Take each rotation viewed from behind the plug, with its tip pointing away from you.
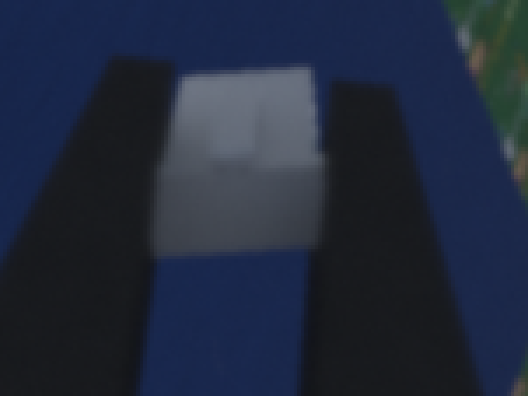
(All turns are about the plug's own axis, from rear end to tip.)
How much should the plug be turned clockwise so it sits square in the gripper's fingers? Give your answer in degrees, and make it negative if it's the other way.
+11
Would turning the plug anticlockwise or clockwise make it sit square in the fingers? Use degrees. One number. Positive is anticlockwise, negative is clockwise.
-11
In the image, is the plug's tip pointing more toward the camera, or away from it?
away
